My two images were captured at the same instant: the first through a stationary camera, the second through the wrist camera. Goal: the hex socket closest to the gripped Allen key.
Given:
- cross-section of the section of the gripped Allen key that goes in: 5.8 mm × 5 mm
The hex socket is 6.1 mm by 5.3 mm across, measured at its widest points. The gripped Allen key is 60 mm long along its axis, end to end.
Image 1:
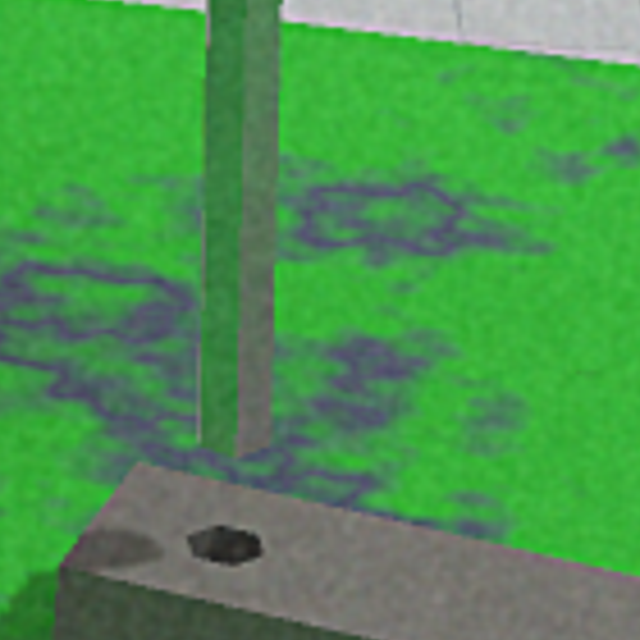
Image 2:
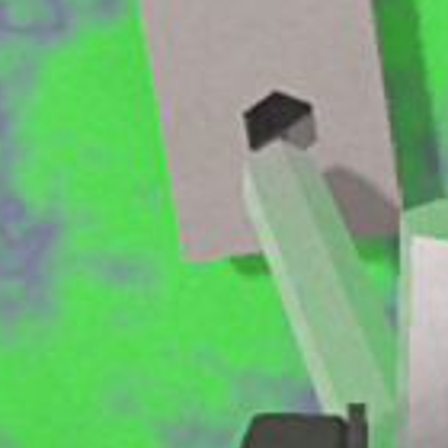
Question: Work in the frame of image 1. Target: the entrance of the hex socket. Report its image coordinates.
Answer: [225, 545]

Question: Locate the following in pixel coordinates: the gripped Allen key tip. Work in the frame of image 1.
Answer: [234, 436]

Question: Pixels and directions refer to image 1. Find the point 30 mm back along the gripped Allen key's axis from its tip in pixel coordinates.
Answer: [241, 94]

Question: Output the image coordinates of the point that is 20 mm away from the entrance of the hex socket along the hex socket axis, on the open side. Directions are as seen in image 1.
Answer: [245, 300]

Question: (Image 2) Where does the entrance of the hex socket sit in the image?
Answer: [280, 127]

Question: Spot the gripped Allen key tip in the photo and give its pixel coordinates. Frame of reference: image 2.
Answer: [277, 174]

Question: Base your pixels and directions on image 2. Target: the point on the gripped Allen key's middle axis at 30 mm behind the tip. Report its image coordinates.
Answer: [352, 355]

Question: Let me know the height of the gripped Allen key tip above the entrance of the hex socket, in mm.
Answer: 9 mm

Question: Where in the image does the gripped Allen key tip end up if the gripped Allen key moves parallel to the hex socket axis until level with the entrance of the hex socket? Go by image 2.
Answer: [280, 127]

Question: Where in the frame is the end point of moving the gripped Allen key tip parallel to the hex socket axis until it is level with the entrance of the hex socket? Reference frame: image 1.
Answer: [225, 545]

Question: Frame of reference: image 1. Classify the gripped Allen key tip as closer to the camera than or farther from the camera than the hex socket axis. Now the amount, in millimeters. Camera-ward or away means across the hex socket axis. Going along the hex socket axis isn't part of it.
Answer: 0 mm

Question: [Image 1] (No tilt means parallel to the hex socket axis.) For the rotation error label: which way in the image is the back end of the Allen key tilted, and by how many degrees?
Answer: Left, 3°

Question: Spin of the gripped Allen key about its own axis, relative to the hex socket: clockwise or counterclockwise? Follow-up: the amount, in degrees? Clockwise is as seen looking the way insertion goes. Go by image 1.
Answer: clockwise, 9 degrees

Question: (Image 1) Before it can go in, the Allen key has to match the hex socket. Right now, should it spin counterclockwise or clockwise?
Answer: counterclockwise

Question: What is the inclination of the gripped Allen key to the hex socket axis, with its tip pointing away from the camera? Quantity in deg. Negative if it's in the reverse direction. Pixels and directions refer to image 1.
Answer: 10

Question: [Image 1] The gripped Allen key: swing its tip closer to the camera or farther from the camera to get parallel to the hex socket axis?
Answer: closer
